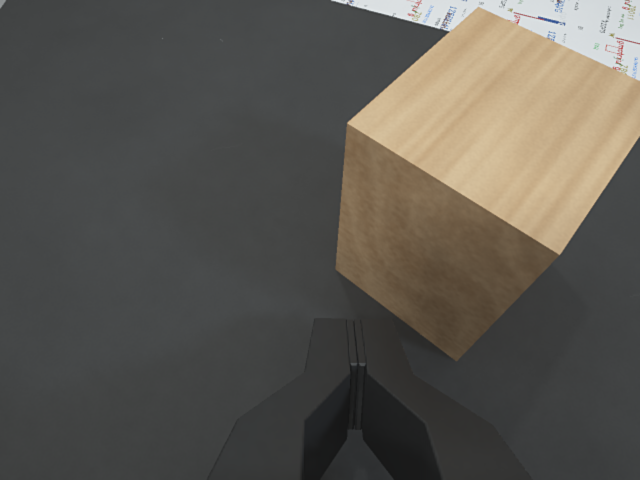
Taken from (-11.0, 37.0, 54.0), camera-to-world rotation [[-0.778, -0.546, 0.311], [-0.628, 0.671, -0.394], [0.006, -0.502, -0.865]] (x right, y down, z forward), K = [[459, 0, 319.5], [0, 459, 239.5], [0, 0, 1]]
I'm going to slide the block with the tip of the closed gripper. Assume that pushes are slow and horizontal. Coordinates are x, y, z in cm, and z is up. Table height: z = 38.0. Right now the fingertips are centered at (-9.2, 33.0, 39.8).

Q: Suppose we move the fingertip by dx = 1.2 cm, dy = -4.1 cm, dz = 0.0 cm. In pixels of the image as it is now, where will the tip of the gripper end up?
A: (393, 241)

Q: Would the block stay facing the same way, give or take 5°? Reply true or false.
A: false

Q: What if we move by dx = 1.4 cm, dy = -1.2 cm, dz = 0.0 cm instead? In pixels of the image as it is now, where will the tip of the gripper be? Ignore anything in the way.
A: (339, 297)
